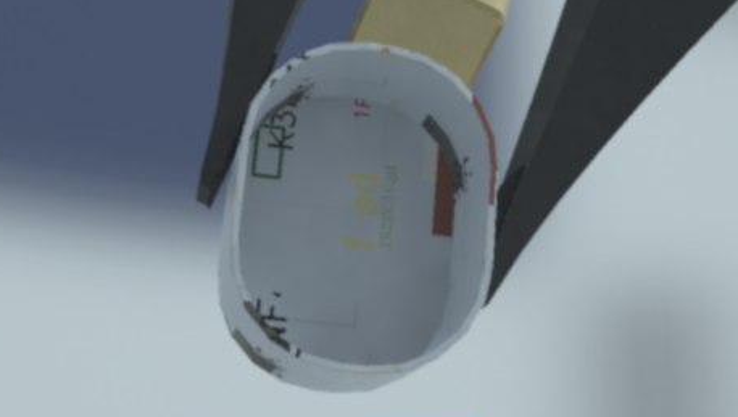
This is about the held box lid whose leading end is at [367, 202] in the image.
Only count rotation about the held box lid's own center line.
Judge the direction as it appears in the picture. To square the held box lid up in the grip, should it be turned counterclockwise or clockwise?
clockwise
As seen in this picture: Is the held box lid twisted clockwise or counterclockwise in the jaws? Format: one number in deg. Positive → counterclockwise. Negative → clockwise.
18
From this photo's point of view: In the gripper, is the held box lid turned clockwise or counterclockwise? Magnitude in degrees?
counterclockwise, 18 degrees
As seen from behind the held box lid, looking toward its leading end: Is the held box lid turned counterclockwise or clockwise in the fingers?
clockwise
